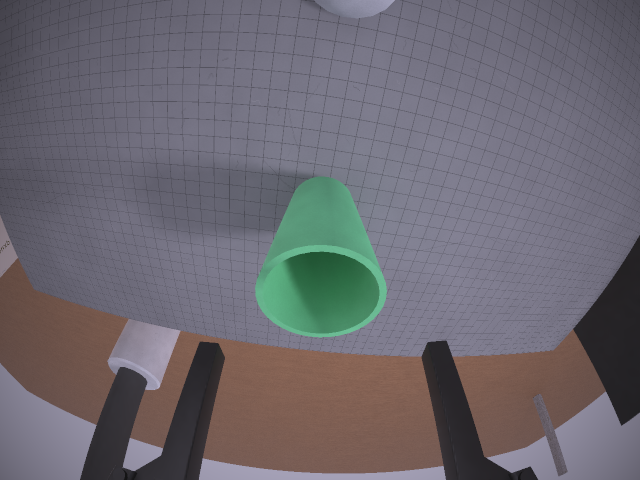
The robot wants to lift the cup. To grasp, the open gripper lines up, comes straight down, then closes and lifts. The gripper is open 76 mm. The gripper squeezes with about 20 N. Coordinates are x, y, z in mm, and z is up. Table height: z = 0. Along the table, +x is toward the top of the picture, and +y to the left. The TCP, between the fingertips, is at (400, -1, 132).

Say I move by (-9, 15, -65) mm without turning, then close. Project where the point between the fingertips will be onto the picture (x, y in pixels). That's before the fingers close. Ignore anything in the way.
(295, 260)

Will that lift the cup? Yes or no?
No

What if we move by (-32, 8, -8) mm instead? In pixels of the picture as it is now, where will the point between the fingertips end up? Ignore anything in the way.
(305, 376)

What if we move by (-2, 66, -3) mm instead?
(163, 340)

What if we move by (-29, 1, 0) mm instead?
(319, 389)

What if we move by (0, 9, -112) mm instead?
(309, 204)

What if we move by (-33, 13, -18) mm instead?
(295, 360)

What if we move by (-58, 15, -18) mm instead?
(294, 382)

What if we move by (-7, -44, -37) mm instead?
(415, 293)

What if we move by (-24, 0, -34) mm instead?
(322, 323)
